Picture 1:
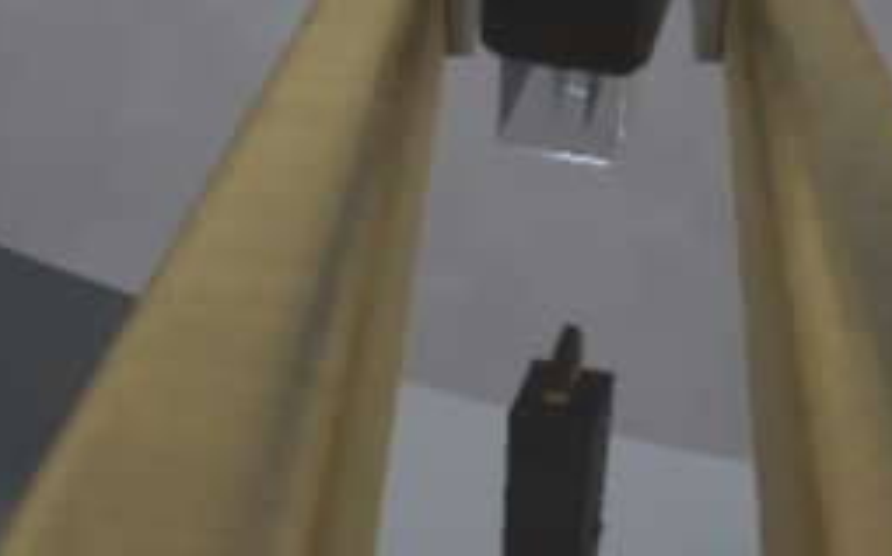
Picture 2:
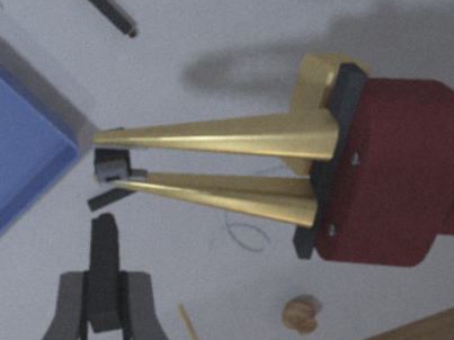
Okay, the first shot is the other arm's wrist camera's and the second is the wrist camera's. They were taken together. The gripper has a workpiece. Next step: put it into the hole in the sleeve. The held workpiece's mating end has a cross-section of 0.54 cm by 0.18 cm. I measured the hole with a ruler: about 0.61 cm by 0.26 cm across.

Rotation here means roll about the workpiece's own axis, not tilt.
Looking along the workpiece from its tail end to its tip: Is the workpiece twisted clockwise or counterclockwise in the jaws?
counterclockwise
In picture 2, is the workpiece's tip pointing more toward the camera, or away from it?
away
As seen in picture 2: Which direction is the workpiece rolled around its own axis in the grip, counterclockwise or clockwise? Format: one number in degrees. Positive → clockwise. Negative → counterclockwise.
-14
